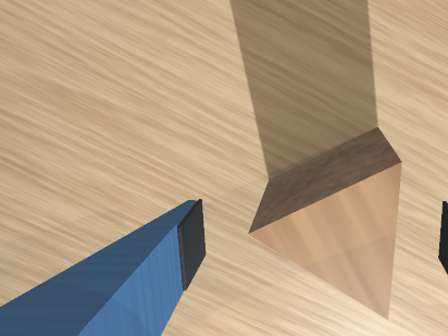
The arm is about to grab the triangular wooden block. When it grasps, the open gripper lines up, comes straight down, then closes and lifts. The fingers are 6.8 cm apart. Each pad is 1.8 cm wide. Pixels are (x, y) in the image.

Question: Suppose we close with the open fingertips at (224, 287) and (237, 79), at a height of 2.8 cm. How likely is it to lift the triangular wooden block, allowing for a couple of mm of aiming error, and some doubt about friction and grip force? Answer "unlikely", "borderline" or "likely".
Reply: borderline
